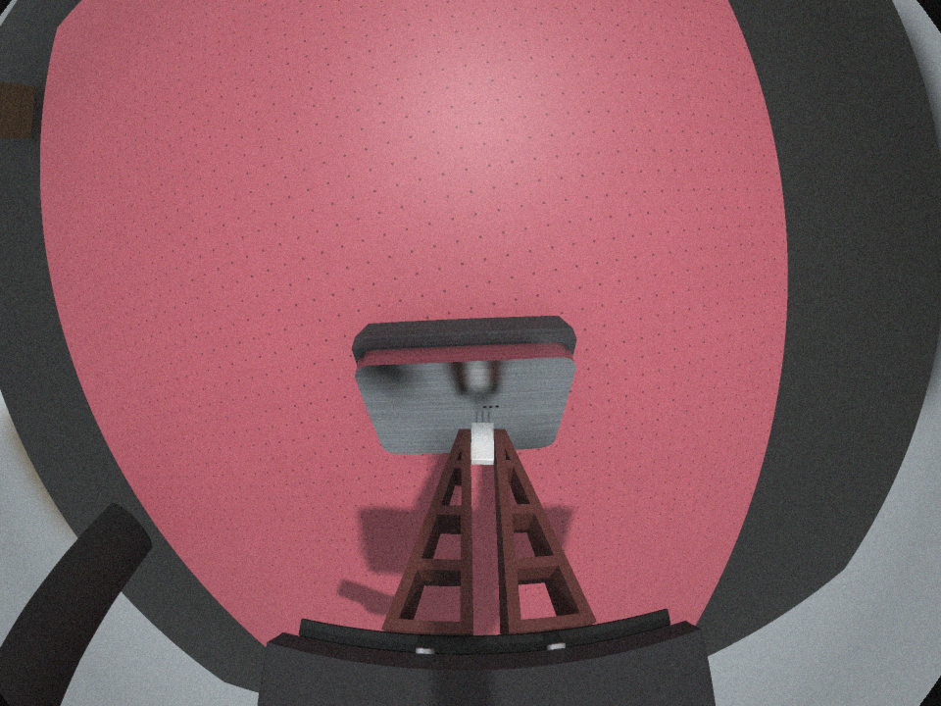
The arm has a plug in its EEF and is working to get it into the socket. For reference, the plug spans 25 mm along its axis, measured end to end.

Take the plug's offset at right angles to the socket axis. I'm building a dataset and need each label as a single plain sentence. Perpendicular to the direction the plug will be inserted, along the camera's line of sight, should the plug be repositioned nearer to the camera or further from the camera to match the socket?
It should be repositioned nearer to the camera.
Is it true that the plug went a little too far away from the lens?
Yes
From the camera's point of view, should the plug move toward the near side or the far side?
Toward the near side.
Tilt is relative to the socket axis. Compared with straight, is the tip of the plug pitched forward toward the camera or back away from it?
The tip is pitched back away from the camera.
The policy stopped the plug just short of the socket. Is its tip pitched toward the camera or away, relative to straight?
Its tip is pitched away from the camera.
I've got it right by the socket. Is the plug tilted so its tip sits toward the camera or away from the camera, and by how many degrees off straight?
Tip away from the camera, 6.8°
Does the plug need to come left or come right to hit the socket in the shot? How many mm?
Right, 3.6 mm
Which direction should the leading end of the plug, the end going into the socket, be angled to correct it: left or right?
left
